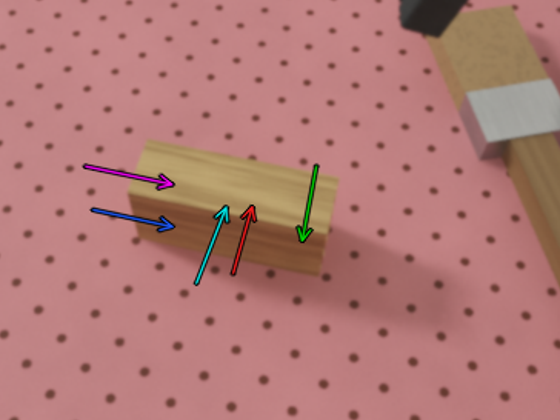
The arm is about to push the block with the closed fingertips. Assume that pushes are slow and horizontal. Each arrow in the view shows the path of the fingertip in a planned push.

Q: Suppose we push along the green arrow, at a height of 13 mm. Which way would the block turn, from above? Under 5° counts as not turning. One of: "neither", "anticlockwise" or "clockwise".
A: clockwise
